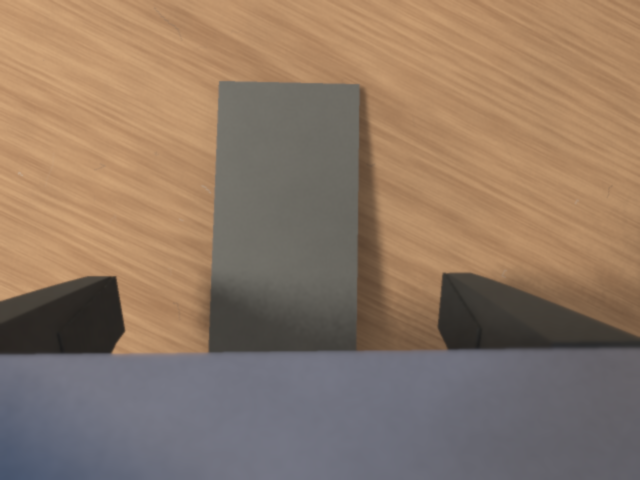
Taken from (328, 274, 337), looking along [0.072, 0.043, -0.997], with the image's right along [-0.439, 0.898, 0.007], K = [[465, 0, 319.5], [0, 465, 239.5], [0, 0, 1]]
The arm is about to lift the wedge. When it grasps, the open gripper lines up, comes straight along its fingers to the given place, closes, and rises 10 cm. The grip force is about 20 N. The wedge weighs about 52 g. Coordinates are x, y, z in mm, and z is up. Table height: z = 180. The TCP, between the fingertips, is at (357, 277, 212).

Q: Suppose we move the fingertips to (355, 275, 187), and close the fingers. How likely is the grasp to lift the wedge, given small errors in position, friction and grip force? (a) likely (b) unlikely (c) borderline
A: a
